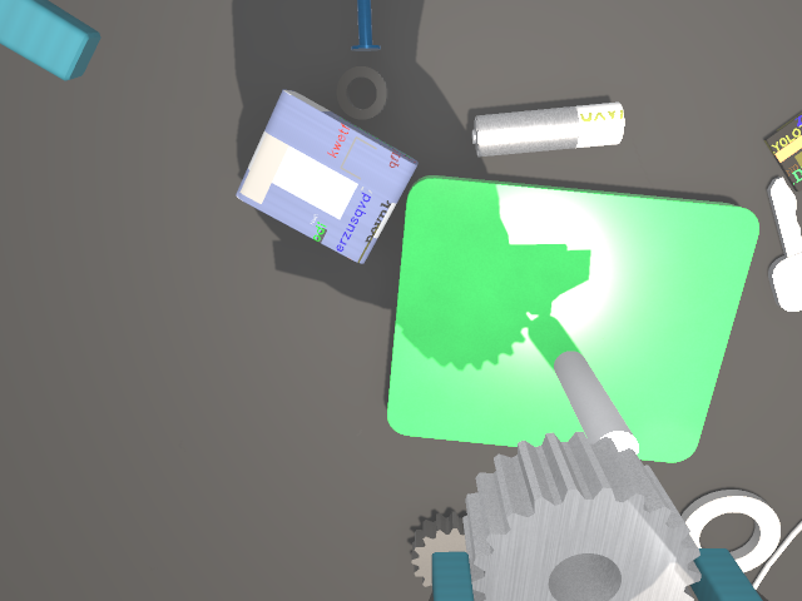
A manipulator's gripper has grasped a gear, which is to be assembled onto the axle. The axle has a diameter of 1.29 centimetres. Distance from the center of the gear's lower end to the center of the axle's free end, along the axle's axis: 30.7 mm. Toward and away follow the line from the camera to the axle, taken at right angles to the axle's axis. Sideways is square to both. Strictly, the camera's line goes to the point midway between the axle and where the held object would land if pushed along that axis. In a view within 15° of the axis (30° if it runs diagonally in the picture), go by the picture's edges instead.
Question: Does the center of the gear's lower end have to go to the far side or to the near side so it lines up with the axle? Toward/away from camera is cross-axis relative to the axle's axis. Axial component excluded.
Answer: far side

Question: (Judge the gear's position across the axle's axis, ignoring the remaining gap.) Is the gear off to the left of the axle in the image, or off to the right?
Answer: It's off to the left.

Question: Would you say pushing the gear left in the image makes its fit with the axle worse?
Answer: Yes

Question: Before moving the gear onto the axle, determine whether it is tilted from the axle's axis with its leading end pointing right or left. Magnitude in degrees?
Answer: left, 1°

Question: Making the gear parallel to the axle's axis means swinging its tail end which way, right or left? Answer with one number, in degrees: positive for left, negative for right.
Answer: 1

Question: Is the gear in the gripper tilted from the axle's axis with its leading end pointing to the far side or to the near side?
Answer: near side
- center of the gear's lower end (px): (561, 515)
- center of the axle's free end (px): (616, 449)
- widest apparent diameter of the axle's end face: 44 px
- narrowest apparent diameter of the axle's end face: 37 px
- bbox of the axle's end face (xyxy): [595, 431, 638, 468]
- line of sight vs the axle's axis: 36°
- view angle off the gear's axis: 42°
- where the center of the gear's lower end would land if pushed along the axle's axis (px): (539, 447)
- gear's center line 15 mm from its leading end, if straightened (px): (576, 560)
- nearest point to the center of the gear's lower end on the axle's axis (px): (655, 518)
